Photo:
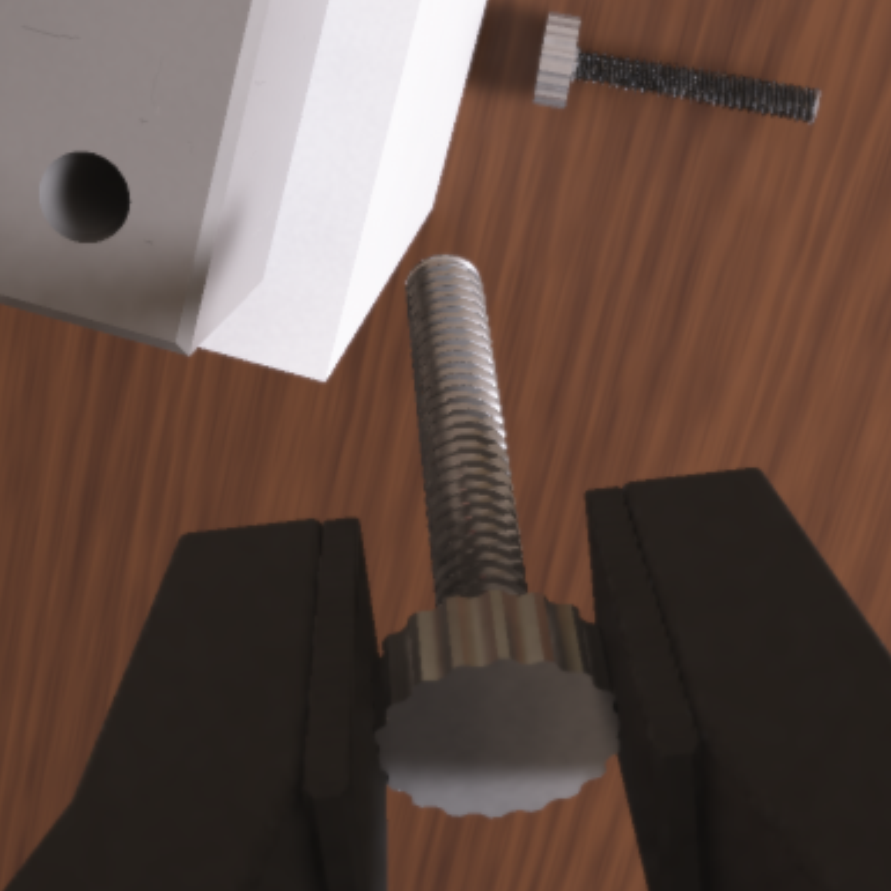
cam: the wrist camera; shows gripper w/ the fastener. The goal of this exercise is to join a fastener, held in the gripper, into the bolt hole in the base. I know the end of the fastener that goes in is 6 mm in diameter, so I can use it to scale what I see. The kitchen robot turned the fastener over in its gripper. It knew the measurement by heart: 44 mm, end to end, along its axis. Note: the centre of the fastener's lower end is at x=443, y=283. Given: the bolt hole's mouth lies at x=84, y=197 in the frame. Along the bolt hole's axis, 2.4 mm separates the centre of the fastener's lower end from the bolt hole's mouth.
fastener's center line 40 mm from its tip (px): x=493, y=692
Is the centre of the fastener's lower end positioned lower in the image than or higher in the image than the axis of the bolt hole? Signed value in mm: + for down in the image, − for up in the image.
6
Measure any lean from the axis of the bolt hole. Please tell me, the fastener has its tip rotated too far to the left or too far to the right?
Too far to the left.
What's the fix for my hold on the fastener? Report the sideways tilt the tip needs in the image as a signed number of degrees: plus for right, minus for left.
9°
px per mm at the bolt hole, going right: 12.5
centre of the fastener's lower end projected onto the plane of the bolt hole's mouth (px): x=446, y=276
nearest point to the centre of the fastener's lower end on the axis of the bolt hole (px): x=74, y=202
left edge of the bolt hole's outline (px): x=39, y=197
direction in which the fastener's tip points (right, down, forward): [-0.10, -0.64, 0.76]
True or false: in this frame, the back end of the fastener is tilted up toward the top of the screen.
False
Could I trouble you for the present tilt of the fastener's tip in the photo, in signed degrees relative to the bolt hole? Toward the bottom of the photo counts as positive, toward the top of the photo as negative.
-25°
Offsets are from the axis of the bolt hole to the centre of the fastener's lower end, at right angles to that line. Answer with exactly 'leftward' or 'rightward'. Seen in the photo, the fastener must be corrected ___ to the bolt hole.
leftward
